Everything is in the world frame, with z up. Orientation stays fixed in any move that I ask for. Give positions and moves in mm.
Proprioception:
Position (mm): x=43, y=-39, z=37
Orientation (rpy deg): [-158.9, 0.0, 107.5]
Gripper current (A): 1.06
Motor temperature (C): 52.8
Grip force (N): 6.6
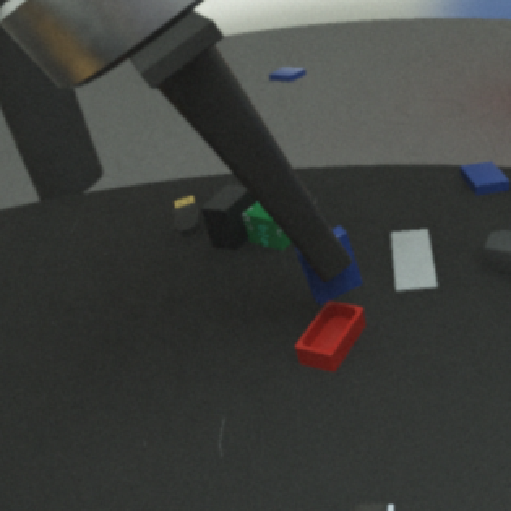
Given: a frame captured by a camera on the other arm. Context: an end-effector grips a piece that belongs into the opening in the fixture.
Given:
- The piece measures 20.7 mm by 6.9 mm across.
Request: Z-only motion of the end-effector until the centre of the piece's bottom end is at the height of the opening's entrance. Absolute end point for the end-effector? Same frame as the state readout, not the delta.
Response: x=43, y=-39, z=28

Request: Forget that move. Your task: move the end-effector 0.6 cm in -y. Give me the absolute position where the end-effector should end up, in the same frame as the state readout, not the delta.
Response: x=43, y=-45, z=37
